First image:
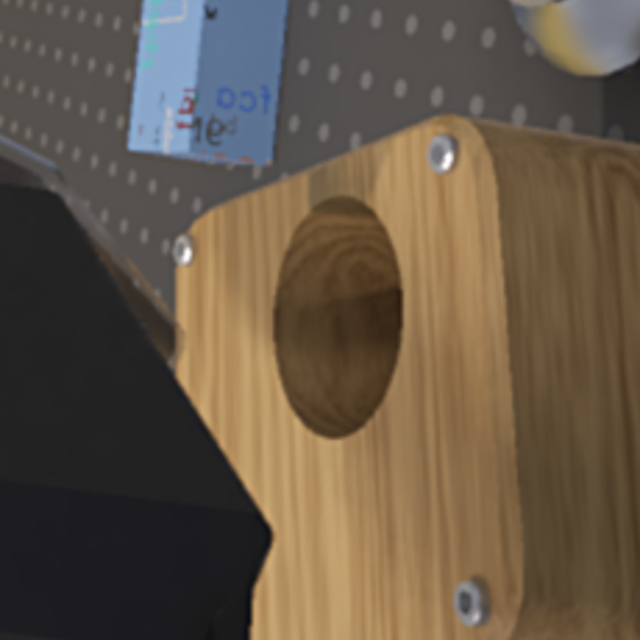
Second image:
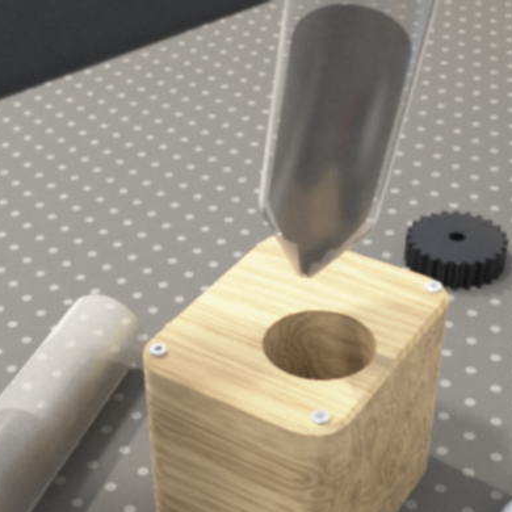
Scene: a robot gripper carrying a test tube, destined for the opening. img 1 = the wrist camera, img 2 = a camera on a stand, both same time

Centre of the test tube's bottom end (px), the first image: (165,349)
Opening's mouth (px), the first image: (334,315)
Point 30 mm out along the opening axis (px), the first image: (81,275)
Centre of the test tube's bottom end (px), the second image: (306,267)
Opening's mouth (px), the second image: (319,343)
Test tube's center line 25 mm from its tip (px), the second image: (319,199)
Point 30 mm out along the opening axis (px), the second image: (323,241)
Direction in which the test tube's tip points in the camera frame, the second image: [-0.03, 0.53, 0.85]
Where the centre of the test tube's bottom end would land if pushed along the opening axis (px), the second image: (303,328)
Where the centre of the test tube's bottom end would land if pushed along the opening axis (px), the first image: (320,374)

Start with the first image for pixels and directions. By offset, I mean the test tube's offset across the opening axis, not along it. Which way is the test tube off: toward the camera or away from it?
Away from the camera, 2.1 mm.

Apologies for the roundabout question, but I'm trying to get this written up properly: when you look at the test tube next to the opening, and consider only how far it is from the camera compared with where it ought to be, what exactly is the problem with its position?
It's too far from the camera

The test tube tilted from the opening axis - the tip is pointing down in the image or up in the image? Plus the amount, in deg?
16.4° down

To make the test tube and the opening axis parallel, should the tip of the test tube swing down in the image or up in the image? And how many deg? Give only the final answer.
16.4° up

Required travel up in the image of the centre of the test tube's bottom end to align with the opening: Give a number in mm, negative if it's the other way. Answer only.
6.9

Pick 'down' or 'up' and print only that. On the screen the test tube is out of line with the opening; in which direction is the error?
down

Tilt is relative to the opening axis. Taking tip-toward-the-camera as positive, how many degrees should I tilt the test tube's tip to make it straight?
10.1 degrees
